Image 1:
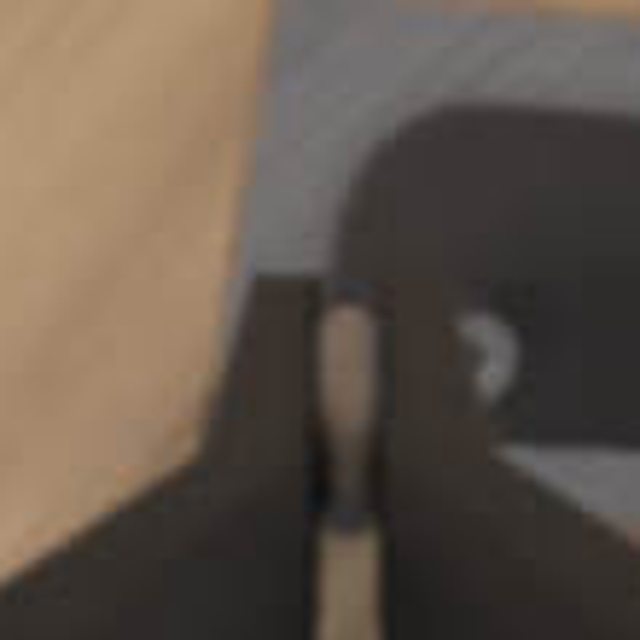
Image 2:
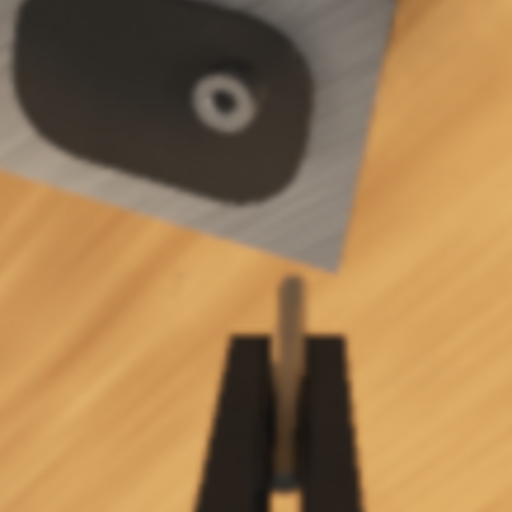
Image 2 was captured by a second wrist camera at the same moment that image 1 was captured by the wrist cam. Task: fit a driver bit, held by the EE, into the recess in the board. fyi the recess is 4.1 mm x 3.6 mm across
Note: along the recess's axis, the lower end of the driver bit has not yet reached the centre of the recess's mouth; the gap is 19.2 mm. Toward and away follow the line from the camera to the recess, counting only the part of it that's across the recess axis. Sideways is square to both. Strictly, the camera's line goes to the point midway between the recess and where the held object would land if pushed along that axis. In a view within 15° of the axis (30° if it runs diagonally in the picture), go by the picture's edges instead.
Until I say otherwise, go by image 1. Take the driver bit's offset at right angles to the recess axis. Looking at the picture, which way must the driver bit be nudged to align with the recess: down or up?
Down

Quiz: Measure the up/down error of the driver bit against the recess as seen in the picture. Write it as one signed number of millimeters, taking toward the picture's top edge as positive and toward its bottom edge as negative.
+13.1 mm

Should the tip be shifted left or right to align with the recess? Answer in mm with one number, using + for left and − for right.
-15.8

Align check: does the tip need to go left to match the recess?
no

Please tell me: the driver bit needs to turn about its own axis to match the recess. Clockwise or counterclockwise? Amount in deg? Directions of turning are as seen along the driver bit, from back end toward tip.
Unclear from this view: probably between 34° clockwise and 1° clockwise. I'd look again from closer, or from another side.
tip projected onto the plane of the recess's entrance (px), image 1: (286, 236)
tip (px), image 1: (349, 327)
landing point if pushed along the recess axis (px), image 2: (334, 201)
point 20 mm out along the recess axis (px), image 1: (548, 463)
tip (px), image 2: (293, 282)
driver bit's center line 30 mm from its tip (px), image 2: (284, 465)
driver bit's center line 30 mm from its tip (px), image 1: (349, 498)
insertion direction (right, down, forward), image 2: [0.27, -0.44, 0.86]
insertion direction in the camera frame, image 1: [-0.27, -0.33, 0.91]

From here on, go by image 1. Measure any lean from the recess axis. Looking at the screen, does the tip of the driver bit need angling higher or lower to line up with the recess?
Higher

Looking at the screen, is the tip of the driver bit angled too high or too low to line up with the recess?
Too low
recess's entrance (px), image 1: (468, 362)
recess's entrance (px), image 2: (223, 103)
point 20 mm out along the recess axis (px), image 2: (167, 179)

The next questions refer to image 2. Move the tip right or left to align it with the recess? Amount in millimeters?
left, 20.0 mm

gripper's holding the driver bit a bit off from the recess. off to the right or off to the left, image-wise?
to the right
